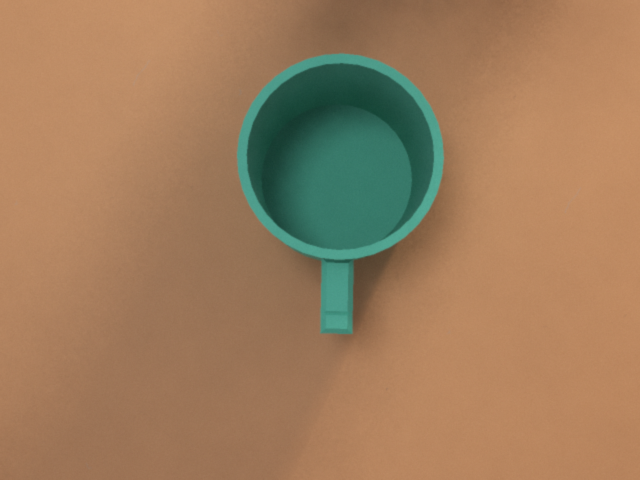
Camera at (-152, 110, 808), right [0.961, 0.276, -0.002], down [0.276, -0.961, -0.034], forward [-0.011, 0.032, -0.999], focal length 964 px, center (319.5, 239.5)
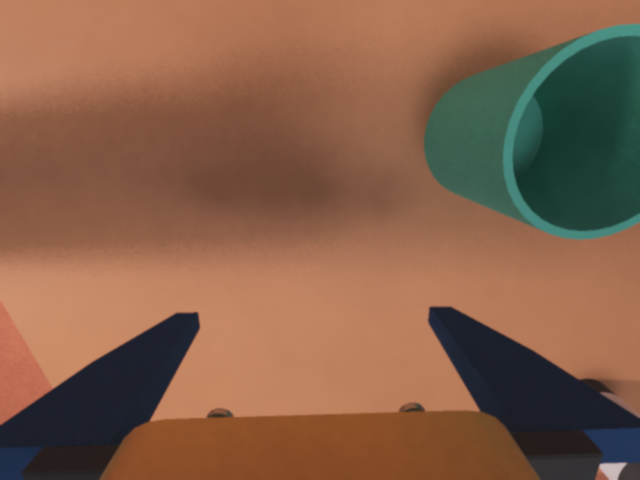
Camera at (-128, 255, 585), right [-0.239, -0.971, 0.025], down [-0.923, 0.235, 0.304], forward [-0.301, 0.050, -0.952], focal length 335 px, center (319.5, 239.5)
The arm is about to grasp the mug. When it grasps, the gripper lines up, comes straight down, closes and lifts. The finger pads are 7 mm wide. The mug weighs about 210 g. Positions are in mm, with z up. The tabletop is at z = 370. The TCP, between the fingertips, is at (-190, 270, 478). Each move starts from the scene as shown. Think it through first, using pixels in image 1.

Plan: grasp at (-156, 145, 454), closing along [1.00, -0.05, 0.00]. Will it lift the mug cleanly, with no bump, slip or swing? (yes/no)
Open fingertips: (229, 139) and (443, 211)
Their height above the table: 84 mm
Way in: clear.
The fingers overlap it by 6 mm from their tips.
Width at the pads: 73 mm
Once gripped, the pads press on it head-on.
Weight: about 210 g
Center of mass: (337, 186), 13 mm horizontally from the middle of where it's gripped
The pads can hold that.
Answer: yes

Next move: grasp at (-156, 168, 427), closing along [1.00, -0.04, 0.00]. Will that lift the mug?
Open fingertips: (252, 96) and (451, 161)
Their height above the table: 57 mm
Way in: clear.
The fingers overlap it by 34 mm from their tips.
Width at the pads: 69 mm
Once gripped, the pads press on it about 20° from head-on.
Weight: about 210 g
Center of mass: (337, 186), 22 mm horizontally from the middle of where it's gripped
The pads can hold that.
Answer: Yes.
